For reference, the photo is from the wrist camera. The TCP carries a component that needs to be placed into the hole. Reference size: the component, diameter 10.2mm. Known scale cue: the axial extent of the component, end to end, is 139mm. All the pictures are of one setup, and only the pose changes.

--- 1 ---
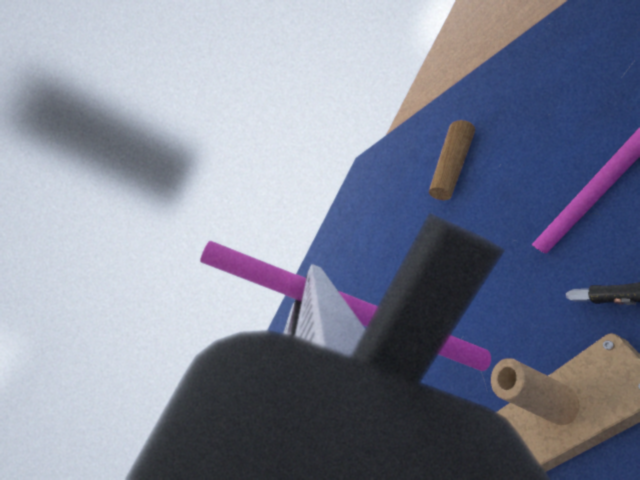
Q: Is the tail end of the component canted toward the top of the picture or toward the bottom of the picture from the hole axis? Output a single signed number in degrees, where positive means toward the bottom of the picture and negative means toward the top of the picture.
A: 4
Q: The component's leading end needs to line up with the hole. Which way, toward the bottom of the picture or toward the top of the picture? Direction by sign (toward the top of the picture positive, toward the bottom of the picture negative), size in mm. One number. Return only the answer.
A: -2.9
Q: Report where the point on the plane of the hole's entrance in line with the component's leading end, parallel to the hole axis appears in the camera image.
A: (508, 372)

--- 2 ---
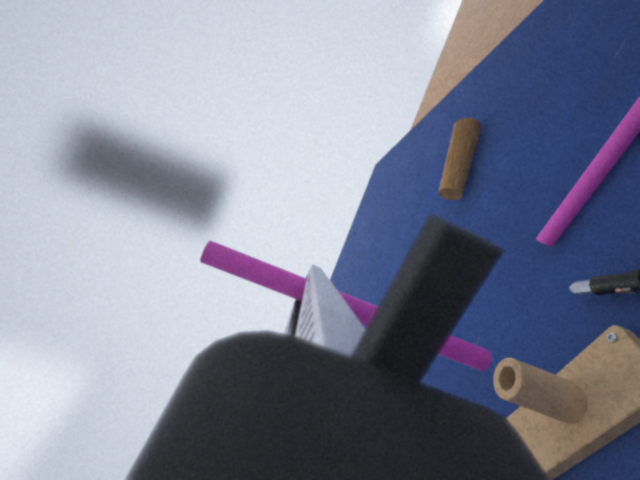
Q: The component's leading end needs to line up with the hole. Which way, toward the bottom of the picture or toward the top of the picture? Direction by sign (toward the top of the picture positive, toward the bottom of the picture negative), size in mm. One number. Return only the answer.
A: -4.0
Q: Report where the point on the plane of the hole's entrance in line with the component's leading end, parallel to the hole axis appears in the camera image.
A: (509, 369)
